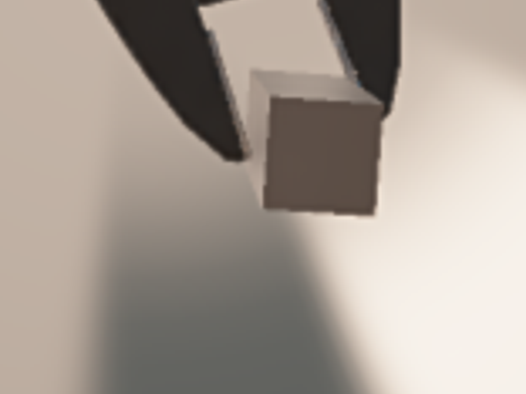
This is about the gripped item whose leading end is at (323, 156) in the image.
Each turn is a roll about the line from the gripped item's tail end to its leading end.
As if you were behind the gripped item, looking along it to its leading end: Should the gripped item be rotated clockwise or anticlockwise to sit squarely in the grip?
clockwise
